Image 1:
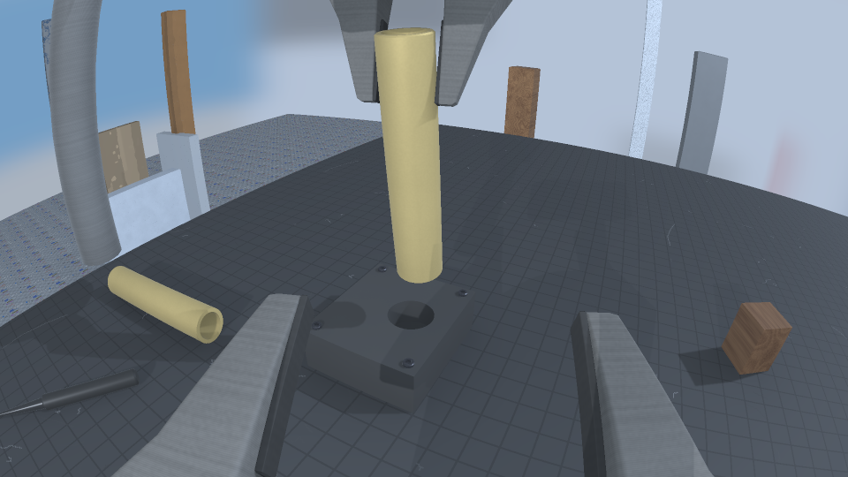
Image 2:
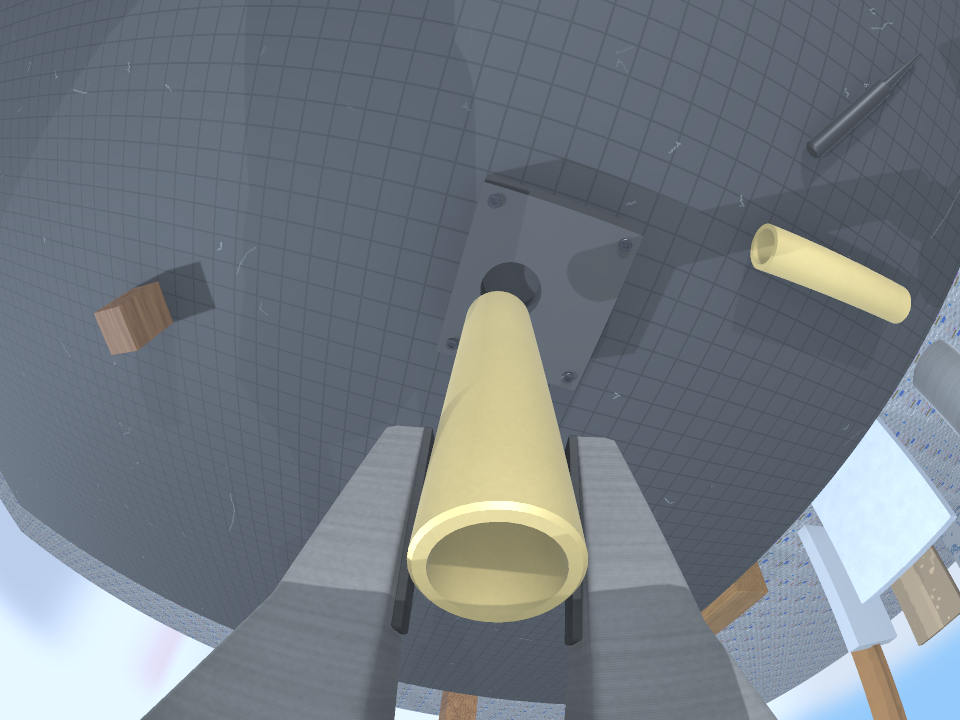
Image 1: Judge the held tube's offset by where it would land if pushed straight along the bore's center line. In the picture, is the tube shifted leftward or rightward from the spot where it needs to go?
It's shifted rightward.
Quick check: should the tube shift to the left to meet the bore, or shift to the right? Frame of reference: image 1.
It should shift to the left.
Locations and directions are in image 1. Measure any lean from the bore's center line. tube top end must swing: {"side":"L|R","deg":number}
{"side":"R","deg":4}
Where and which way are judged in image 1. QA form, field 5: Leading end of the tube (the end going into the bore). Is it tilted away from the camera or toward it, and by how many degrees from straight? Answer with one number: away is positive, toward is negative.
9°
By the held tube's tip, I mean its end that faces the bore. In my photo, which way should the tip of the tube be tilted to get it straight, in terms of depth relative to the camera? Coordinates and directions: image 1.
Toward the camera
